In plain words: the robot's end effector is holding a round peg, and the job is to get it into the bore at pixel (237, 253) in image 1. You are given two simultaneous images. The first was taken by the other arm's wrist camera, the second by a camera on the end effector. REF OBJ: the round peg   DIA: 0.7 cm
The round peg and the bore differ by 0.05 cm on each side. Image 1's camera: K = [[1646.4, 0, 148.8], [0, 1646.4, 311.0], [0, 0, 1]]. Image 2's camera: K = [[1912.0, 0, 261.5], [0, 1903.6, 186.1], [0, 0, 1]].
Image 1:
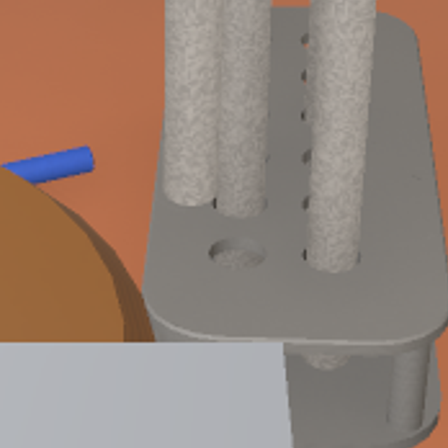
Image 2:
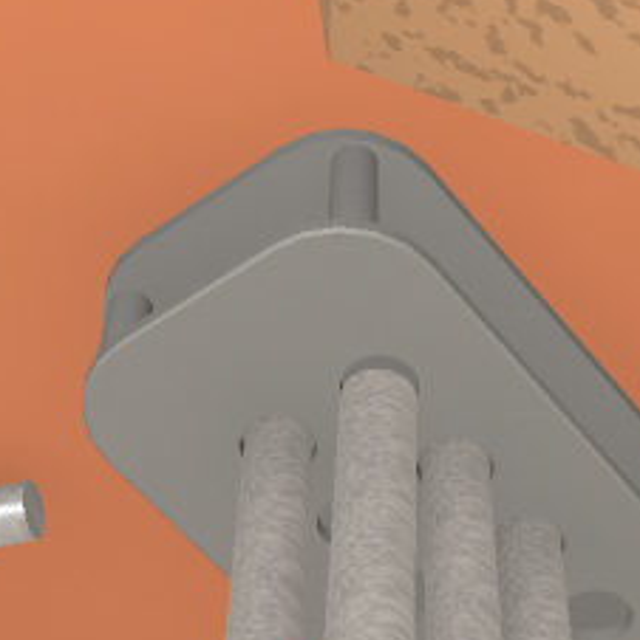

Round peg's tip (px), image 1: (190,190)
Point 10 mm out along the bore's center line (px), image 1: (239,192)
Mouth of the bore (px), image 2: (379,387)
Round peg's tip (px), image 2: (378,399)
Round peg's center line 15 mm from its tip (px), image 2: (374,508)
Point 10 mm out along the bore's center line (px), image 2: (379,450)
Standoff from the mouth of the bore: 15.4 mm
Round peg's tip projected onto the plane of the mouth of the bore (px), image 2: (379,302)
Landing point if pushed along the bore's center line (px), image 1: (190,286)
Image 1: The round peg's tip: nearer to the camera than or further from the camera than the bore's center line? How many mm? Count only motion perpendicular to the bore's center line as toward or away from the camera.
Nearer, 8.3 mm
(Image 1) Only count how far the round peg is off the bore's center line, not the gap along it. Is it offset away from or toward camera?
Toward
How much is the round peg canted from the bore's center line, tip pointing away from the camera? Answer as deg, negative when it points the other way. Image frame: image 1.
0.7
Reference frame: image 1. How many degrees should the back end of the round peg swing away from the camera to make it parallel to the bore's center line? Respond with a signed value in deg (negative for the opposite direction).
0.7
